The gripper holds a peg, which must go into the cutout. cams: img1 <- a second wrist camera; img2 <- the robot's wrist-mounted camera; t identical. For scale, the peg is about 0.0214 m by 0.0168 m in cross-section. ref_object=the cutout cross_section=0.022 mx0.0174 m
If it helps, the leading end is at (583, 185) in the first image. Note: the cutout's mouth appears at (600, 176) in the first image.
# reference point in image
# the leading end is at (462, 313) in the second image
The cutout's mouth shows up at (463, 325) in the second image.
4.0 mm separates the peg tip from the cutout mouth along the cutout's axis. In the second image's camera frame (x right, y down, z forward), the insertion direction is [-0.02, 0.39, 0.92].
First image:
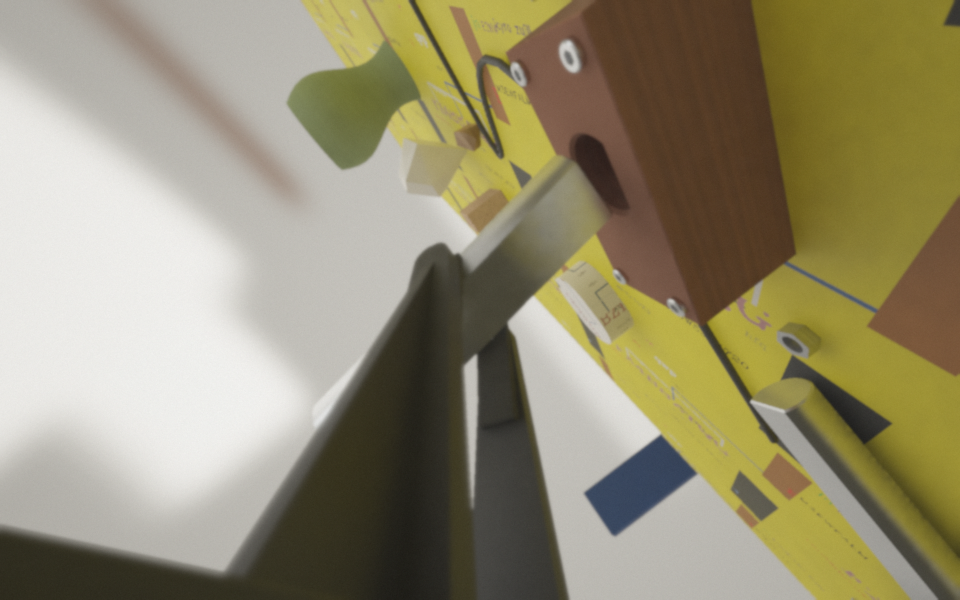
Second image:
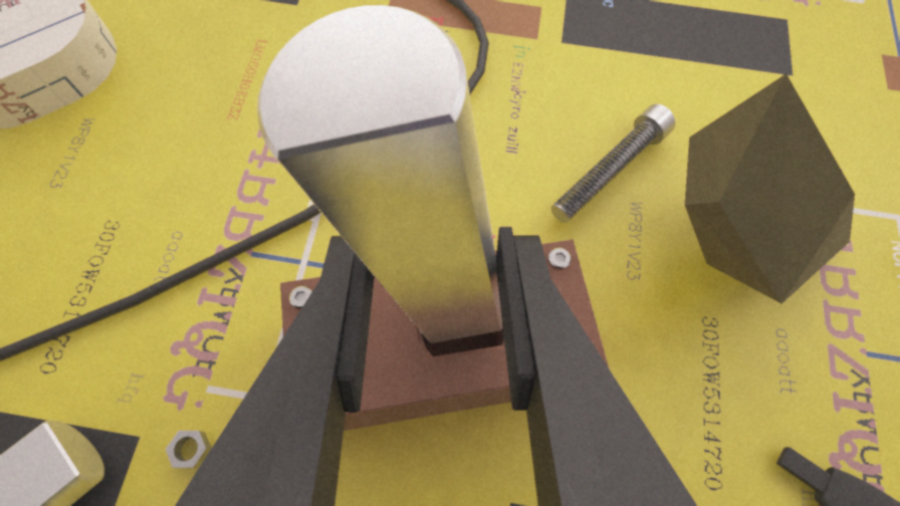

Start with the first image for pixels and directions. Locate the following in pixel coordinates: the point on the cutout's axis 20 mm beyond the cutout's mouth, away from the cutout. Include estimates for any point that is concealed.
(536, 225)

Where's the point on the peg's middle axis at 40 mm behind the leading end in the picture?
(474, 298)

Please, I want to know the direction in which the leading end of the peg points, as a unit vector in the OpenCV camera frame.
[0.70, -0.72, -0.07]

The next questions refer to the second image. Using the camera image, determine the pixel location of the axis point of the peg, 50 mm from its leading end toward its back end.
(427, 239)

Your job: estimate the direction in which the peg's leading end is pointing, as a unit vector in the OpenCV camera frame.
[0.13, 0.35, 0.93]

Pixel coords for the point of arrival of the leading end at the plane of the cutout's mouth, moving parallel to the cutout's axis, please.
(461, 318)

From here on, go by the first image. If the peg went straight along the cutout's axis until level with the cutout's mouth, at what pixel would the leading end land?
(595, 176)

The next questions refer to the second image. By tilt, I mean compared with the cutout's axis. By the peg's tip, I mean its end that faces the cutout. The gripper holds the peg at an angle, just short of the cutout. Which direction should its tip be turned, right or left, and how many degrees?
Left, 9 degrees

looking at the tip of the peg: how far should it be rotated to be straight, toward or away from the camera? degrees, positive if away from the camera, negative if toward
-4°

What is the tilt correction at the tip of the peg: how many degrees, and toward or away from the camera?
4° toward the camera

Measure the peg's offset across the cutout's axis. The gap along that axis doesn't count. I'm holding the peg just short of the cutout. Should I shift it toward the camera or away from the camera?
I should shift it toward the camera.

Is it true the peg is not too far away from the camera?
No

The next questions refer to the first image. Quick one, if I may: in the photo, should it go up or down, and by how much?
Down, 0.7 mm

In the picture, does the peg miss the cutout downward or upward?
It misses upward in the picture.
